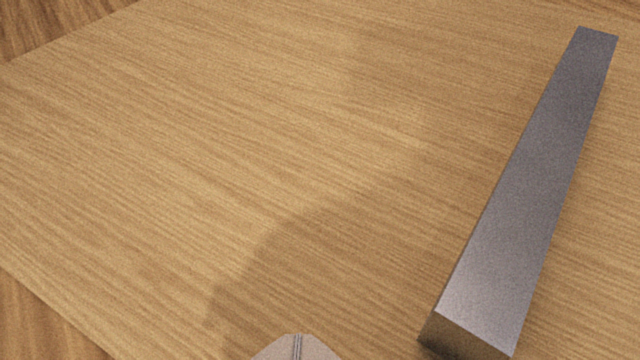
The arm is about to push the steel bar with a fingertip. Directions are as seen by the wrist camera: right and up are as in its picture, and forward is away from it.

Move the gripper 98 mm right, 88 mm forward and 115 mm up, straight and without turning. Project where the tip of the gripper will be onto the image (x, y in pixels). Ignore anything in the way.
[476, 75]

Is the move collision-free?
Yes

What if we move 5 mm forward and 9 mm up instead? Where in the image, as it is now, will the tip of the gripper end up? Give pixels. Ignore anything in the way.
[299, 309]

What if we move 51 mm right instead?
[448, 339]

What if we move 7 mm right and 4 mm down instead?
[318, 352]

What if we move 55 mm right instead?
[460, 339]
